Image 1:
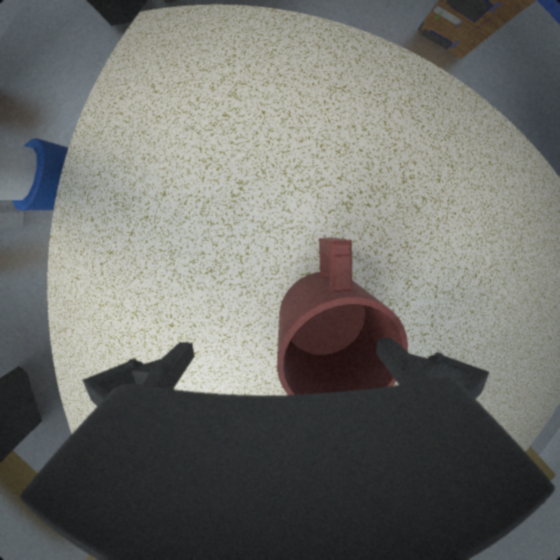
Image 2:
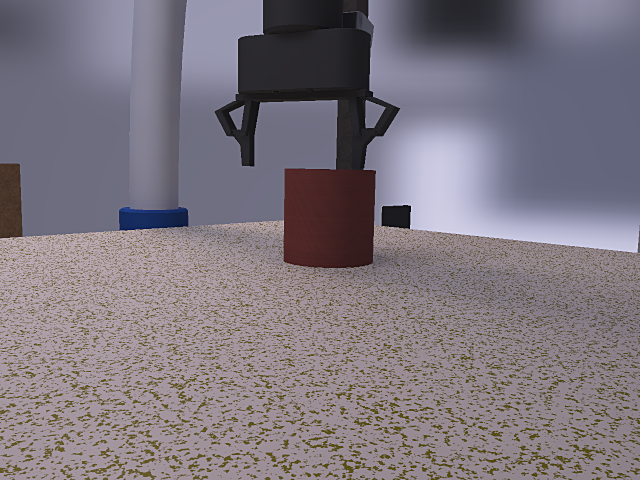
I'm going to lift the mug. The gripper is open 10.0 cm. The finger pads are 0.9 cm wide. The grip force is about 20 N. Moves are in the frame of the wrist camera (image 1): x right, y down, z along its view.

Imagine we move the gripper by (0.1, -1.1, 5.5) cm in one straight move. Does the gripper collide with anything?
Yes.

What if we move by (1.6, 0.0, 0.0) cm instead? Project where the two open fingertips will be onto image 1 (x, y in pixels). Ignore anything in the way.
(222, 351) and (402, 344)

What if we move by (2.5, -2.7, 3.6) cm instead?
(246, 296) and (391, 292)

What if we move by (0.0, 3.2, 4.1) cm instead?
(215, 375) and (352, 373)

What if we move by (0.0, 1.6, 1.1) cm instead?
(201, 369) and (368, 366)
